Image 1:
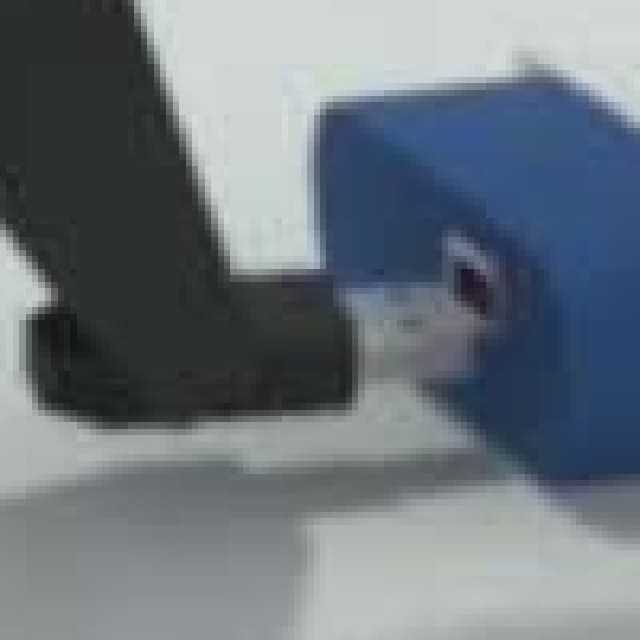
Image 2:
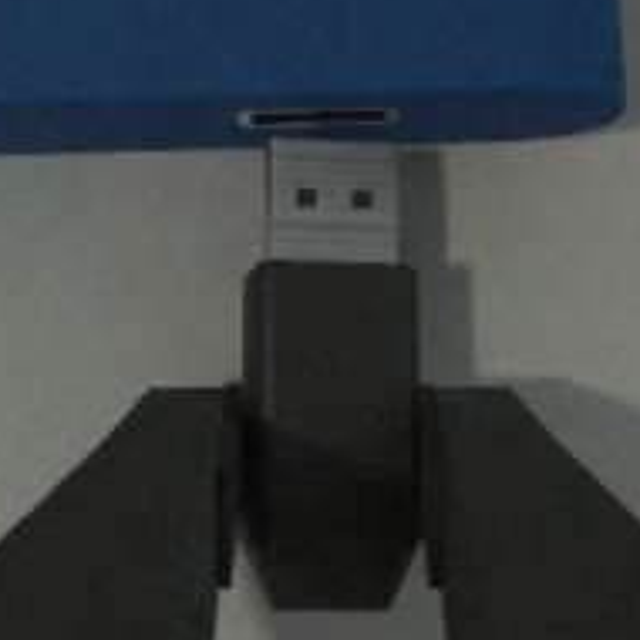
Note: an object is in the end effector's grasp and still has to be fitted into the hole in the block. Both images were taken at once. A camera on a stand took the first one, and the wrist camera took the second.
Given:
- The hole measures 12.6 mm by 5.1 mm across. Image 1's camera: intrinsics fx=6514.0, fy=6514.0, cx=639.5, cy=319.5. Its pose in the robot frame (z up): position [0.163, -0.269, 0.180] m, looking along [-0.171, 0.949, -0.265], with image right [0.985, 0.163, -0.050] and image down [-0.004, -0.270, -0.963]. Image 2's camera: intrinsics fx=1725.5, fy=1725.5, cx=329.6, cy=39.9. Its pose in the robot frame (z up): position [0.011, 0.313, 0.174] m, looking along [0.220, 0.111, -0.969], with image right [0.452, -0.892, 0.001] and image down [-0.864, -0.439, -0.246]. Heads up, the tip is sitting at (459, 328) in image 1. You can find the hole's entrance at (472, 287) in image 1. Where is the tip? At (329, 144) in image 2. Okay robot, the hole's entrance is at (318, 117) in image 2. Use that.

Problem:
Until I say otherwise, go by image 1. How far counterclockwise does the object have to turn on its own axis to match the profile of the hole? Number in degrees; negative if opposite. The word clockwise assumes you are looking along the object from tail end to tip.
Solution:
11.5
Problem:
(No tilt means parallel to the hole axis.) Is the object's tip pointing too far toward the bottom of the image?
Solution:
Yes
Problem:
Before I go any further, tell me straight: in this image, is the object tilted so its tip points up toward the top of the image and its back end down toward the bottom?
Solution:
No
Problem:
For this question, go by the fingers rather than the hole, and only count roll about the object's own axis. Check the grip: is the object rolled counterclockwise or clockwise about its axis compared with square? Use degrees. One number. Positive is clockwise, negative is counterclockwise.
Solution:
11.5
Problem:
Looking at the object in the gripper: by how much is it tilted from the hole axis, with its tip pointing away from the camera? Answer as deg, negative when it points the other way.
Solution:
-0.7
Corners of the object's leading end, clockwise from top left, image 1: (443, 281), (477, 334), (475, 376), (441, 323)
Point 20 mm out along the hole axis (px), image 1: (274, 314)
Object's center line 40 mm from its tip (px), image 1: (54, 361)
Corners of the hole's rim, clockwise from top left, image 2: (249, 113), (386, 109), (385, 120), (252, 124)
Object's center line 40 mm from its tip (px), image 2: (329, 585)
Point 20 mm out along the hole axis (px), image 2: (324, 333)
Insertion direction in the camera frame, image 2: [-0.03, -0.97, 0.25]
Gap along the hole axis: 1.9 mm
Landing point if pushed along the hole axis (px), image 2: (329, 124)
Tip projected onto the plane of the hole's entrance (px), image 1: (478, 326)
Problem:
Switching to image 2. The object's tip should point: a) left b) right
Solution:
a
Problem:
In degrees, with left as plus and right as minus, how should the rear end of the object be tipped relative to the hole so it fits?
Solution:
-1.5°
